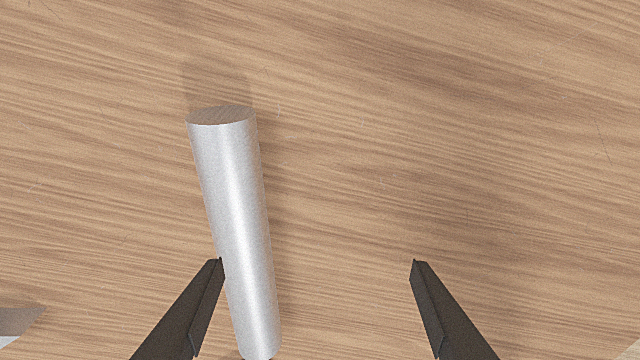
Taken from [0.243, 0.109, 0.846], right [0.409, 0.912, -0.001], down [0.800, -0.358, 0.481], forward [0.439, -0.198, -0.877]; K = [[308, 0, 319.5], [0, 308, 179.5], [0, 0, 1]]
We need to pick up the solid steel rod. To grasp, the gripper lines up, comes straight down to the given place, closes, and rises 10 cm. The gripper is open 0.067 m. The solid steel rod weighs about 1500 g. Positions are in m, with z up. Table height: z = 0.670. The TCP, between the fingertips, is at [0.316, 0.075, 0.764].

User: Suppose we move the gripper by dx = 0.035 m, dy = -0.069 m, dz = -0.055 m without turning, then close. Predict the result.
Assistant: The fingers miss it, and close on air.

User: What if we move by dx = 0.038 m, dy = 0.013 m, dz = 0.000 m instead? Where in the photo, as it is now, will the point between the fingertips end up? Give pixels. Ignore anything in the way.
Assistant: [385, 322]

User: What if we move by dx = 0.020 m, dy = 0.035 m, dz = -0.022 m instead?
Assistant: [411, 238]

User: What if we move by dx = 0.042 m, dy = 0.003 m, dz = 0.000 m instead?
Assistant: [365, 335]

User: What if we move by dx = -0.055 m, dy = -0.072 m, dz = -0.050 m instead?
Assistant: [130, 156]
